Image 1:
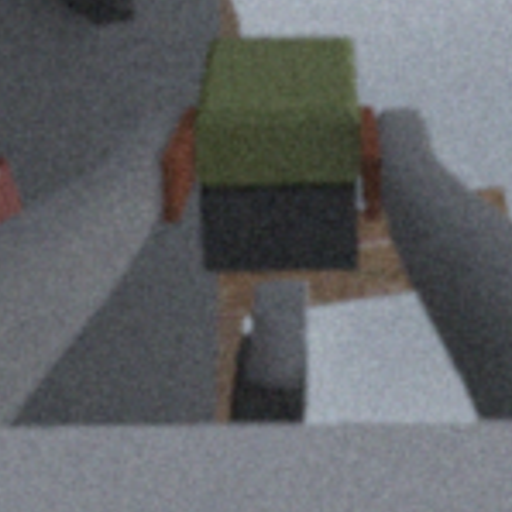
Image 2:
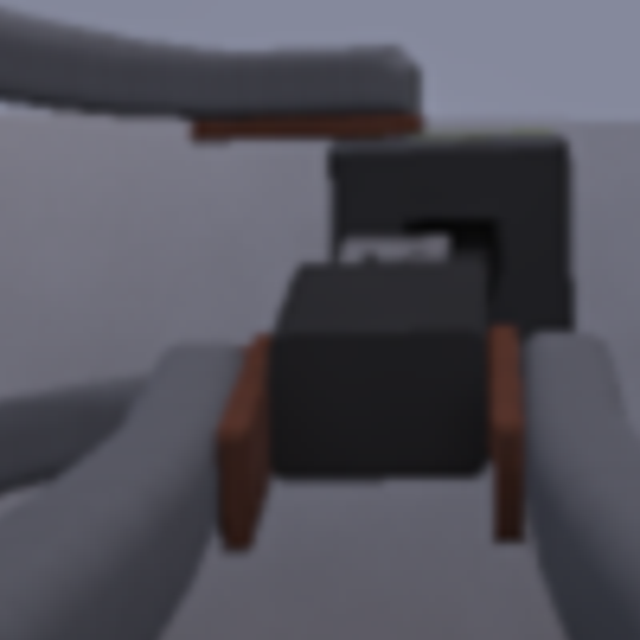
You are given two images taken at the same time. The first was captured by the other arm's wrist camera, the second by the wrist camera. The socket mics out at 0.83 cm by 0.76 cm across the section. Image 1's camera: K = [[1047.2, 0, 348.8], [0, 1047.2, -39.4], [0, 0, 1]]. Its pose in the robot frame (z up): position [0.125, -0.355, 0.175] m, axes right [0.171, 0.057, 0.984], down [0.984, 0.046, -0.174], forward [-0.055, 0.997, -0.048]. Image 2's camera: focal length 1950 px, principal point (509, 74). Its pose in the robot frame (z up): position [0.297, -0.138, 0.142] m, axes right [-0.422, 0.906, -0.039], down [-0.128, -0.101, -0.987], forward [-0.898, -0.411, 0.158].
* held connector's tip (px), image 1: (281, 298)
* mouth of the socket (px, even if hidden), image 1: (283, 222)
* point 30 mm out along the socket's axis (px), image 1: (287, 384)
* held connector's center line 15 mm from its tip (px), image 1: (271, 382)
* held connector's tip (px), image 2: (397, 283)
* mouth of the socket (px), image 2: (452, 263)
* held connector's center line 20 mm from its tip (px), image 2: (386, 355)
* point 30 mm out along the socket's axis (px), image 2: (465, 316)
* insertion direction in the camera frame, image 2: [-0.06, -0.02, 1.00]
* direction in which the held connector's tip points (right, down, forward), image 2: [-0.02, -0.14, 0.99]
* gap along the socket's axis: 9 mm
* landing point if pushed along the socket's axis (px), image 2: (397, 269)
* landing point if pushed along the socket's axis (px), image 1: (279, 245)

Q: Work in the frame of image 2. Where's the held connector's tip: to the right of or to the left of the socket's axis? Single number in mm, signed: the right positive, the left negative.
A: -5

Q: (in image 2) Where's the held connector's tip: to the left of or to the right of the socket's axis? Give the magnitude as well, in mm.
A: 5 mm left

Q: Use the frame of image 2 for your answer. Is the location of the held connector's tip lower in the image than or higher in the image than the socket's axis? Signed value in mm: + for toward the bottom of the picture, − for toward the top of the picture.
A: 0

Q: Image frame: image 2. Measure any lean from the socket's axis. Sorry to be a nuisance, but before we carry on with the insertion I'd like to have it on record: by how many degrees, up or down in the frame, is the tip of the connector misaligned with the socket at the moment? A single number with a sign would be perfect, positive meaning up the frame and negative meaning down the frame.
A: +6.8°

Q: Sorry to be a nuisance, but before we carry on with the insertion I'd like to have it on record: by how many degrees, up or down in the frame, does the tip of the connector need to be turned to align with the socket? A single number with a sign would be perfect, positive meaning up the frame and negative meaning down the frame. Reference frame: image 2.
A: -6.8°

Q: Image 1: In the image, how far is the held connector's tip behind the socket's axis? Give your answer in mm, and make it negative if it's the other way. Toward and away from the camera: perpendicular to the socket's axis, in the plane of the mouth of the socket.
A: -5
